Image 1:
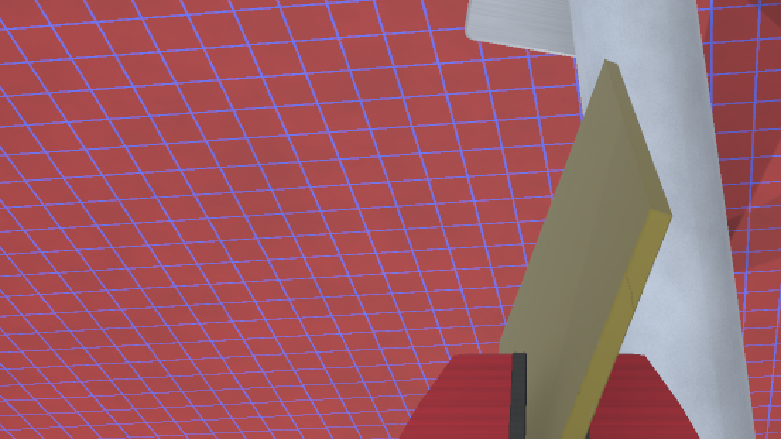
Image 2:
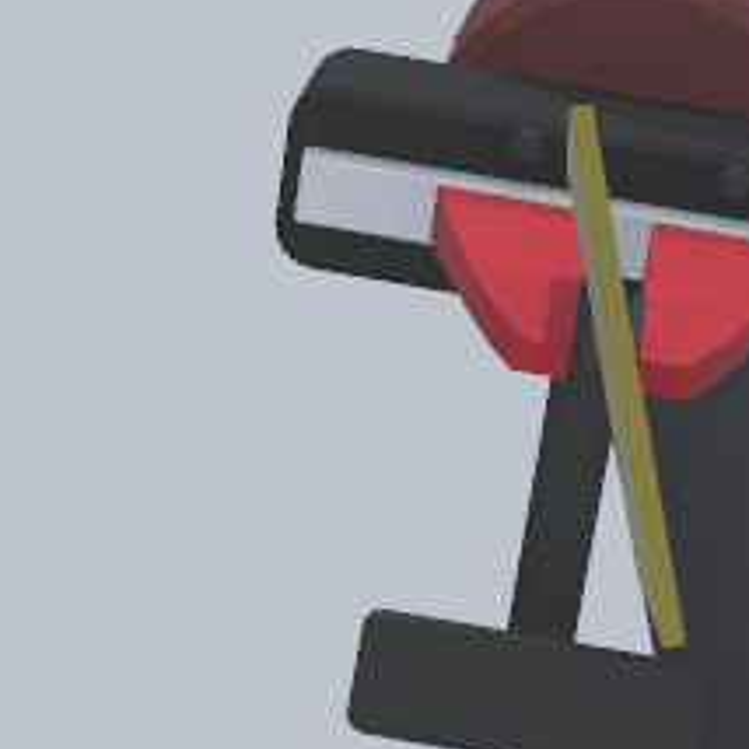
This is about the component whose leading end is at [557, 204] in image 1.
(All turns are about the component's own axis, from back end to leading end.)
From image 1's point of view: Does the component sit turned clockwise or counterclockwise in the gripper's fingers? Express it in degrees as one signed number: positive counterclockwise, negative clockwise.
-20

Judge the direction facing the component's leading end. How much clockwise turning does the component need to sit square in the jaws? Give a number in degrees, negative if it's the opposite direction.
20

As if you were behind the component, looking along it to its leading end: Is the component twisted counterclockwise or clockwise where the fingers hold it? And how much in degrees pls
clockwise, 20 degrees

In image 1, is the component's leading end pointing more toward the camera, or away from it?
away
